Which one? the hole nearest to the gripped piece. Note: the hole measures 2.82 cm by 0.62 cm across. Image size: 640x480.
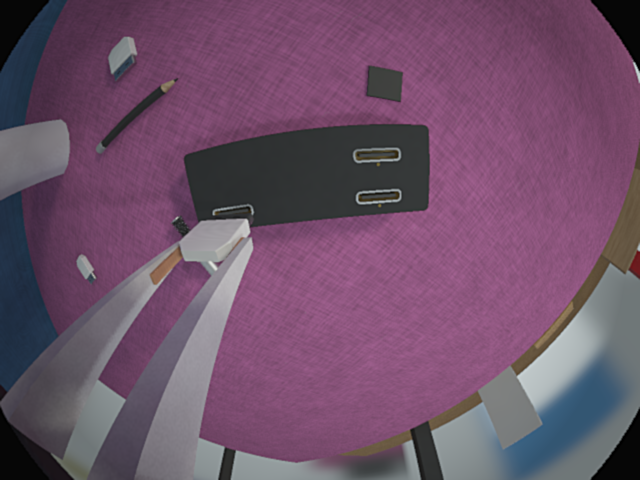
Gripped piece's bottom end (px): (231, 218)
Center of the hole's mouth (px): (232, 212)
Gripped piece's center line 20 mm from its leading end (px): (217, 234)
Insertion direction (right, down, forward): [0.00, -0.42, 0.91]
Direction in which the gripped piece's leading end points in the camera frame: [0.05, -0.49, 0.87]
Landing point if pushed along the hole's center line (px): (241, 209)
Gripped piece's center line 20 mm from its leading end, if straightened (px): (218, 231)
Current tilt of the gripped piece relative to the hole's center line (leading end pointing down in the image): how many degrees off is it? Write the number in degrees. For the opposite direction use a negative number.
-5
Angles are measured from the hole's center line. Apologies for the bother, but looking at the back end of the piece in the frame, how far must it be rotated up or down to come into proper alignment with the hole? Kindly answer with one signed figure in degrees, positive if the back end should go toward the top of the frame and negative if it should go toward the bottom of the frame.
+5°
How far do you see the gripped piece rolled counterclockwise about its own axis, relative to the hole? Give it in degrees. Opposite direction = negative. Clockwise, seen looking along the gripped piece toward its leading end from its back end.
-4
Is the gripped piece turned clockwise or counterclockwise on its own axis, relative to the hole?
Clockwise
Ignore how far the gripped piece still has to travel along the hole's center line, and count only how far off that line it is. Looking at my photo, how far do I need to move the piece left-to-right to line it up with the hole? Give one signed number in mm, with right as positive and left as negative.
-7 mm
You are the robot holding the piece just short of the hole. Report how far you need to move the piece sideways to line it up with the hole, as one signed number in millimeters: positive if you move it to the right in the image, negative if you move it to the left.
-7 mm
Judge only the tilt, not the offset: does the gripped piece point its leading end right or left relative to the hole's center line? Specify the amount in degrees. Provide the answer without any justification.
3° right
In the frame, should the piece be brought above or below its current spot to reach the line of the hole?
Below
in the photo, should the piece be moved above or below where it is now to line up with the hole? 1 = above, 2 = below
2
